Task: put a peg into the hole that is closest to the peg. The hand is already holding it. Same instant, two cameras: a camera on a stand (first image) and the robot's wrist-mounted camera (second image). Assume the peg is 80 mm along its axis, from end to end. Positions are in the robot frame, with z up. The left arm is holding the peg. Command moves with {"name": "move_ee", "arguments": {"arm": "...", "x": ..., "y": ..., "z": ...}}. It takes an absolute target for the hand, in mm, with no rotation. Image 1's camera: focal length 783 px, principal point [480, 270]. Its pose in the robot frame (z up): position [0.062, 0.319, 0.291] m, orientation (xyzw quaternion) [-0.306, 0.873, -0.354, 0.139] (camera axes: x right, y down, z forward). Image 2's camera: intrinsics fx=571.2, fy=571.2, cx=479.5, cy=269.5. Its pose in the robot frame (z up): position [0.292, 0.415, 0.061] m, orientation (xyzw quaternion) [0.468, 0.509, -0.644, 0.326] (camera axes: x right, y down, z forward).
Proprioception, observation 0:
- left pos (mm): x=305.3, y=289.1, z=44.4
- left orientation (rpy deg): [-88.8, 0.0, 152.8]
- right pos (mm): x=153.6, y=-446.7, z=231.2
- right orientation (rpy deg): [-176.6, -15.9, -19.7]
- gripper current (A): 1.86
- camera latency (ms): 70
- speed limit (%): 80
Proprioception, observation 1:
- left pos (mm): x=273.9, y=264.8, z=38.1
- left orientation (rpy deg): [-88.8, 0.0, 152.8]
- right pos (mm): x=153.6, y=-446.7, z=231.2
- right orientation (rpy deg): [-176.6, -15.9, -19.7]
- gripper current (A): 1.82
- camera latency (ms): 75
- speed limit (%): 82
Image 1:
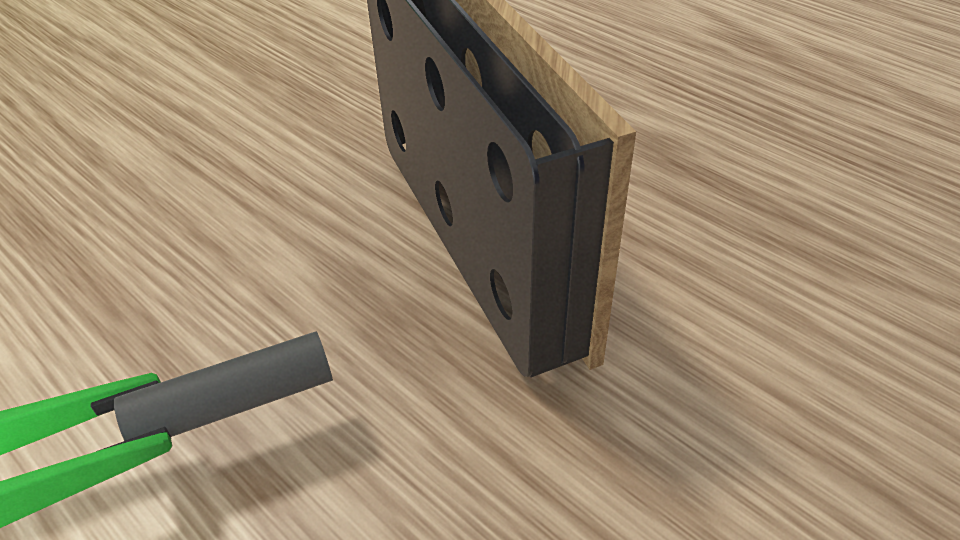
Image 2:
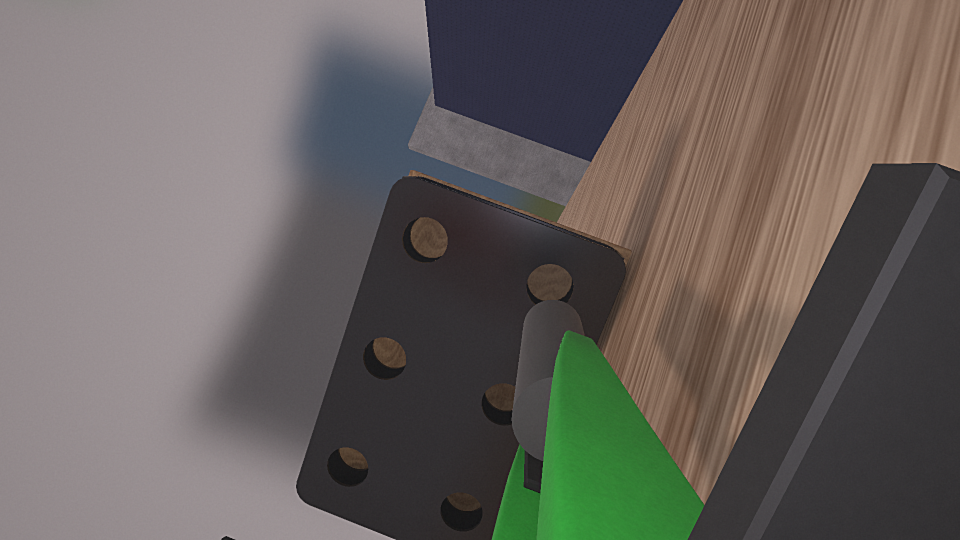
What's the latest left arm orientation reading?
[-88.8, 0.0, 152.8]
